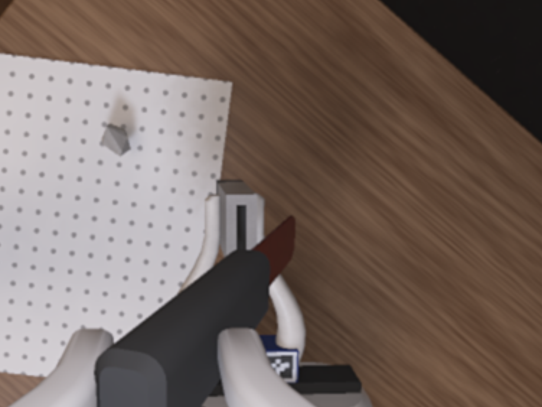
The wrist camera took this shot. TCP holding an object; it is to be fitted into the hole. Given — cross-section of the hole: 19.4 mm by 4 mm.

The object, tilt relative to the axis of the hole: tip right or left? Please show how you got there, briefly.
Tip at (294, 233)
50 mm back along its center line: (266, 263)
If it were straight, that would be at (329, 267)
The difference has a component of 60.8 px left
At about 3.36 px/mm, that's 60.8 / 3.36 = 18.1 mm
Its rear end leans asin(18.1 / 50) = 21° that way, so its tip points right
So: Right
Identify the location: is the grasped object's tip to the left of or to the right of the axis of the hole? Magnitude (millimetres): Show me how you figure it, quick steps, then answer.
Tip at (294, 233), hole at (241, 229)
Gap along the axis ≈ 12.1 mm
Pushed straight in, it lands at (288, 227)
Its miss has a component of 46.7 px right
Scale that way ≈ 2.49 px/mm
Offset = 46.7 / 2.49 = 18.8 mm
So: 18.8 mm right
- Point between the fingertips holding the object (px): (165, 345)
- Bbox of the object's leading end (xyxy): [293, 219, 295, 247]
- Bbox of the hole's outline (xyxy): [236, 204, 246, 252]
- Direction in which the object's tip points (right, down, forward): [0.36, -0.16, 0.92]
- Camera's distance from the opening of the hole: 23.3 cm
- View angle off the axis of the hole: 13 deg
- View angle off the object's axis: 14 deg
